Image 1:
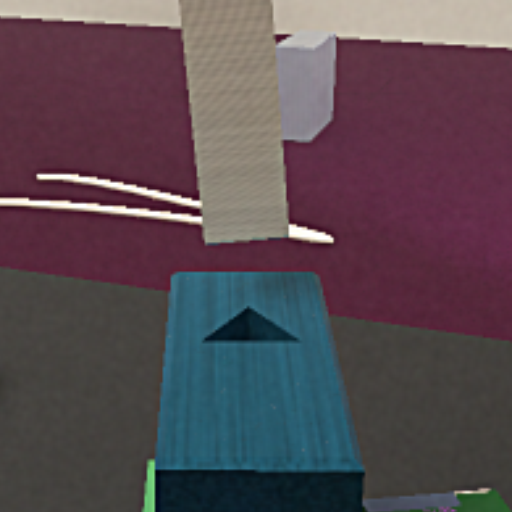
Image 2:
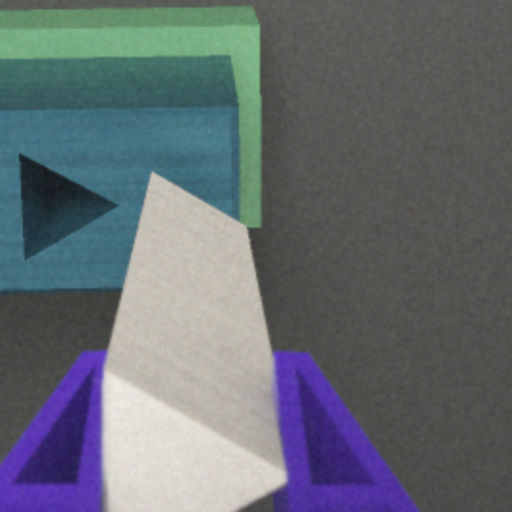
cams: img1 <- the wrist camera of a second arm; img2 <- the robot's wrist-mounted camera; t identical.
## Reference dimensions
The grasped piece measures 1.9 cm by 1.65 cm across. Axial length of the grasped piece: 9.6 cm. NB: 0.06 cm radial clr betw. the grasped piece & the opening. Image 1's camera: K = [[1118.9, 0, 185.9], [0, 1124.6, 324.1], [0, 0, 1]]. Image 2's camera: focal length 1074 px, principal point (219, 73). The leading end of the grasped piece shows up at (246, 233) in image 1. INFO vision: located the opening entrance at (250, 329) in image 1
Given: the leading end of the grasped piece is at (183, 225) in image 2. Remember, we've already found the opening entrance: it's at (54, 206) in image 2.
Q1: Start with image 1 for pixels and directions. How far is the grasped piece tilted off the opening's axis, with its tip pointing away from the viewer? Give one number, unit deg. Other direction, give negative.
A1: 0.0
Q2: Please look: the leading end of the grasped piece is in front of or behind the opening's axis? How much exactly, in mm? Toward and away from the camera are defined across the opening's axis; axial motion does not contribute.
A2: 24 mm behind
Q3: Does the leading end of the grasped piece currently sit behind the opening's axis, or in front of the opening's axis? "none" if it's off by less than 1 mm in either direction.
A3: Behind
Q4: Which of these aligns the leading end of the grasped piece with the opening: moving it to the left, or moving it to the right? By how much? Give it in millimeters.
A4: 1 mm right
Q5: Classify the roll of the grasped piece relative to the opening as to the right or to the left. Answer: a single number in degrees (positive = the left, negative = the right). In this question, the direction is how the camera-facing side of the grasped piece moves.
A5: +1.5
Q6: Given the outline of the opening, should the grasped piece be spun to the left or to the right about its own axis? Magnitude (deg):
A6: 1.5° right
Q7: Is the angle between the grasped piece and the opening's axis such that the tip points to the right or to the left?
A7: Right
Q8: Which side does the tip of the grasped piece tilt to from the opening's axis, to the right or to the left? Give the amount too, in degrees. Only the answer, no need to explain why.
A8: 5.9° right
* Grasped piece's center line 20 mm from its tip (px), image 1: (239, 147)
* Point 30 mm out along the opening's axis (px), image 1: (253, 193)
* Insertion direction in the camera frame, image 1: [0.00, 0.91, 0.41]
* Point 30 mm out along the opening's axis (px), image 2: (29, 265)
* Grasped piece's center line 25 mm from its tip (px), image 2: (180, 262)
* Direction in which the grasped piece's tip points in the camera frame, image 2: [-0.02, -0.08, 1.00]
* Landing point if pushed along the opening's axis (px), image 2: (184, 202)
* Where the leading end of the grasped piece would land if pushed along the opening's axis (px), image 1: (245, 285)
